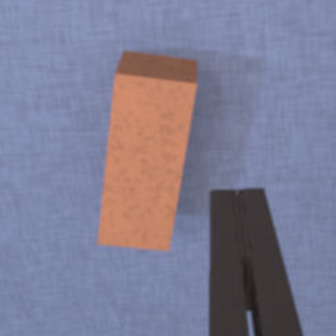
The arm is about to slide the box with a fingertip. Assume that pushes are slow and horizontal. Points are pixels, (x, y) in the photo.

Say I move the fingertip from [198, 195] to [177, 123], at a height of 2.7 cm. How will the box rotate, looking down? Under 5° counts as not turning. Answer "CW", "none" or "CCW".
CCW
